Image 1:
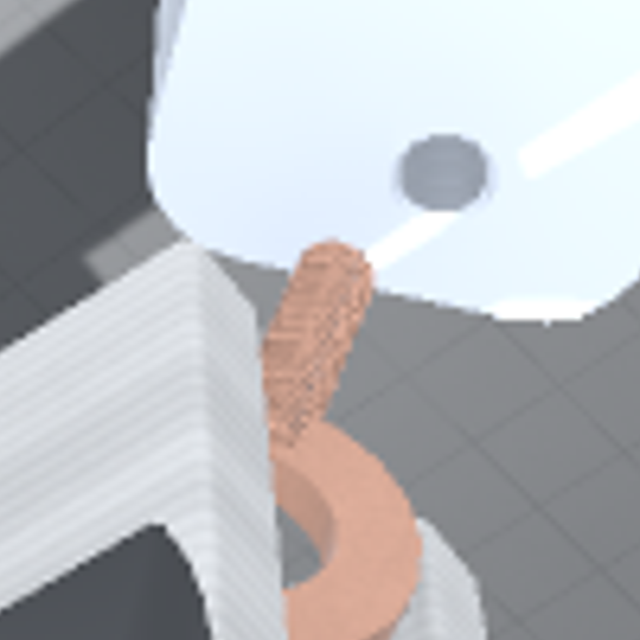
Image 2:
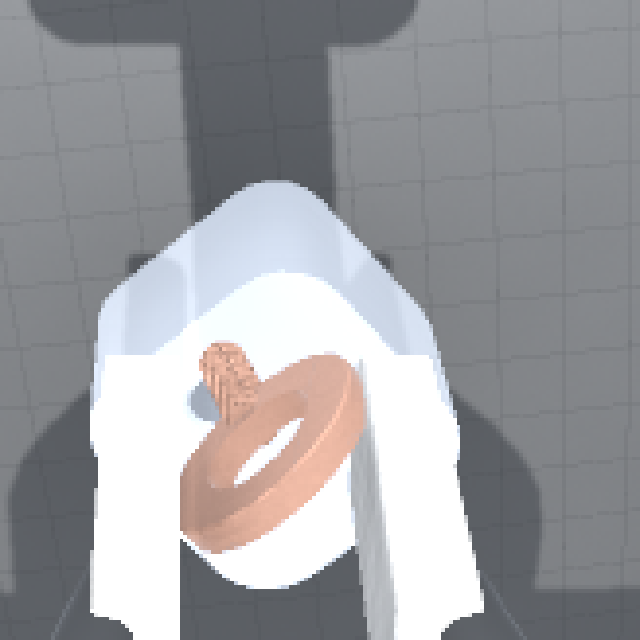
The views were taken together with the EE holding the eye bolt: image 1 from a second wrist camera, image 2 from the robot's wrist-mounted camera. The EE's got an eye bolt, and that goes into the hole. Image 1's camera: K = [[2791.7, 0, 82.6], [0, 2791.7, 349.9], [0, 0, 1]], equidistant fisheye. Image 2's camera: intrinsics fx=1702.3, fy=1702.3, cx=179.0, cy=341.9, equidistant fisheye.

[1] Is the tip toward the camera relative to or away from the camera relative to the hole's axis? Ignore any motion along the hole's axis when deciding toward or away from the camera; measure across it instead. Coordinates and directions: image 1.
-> away

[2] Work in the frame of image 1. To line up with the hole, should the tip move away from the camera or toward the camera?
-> toward

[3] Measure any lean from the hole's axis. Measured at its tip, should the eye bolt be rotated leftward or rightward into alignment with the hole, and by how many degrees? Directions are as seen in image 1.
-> Leftward, 14°

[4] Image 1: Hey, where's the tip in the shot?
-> (336, 273)

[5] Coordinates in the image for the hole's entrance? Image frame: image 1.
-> (443, 179)

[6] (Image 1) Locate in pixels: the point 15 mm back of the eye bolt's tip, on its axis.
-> (286, 392)

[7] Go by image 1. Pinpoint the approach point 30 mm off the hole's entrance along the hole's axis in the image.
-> (466, 426)

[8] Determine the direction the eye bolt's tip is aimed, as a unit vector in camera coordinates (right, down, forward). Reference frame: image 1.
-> [0.30, -0.57, 0.77]

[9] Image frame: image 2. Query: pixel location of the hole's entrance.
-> (215, 403)

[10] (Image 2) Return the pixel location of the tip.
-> (222, 363)

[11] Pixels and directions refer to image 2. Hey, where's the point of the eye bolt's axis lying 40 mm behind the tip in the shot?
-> (285, 483)

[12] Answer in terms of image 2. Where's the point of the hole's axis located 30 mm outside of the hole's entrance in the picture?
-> (220, 541)

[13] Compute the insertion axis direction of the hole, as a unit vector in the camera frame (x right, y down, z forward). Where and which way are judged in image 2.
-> [0.00, -0.48, 0.88]

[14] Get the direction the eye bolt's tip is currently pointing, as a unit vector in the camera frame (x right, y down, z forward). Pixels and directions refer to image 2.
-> [-0.13, -0.29, 0.95]

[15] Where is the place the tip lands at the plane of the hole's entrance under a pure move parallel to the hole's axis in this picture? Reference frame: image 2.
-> (221, 341)

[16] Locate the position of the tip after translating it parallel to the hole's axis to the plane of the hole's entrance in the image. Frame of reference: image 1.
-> (335, 231)
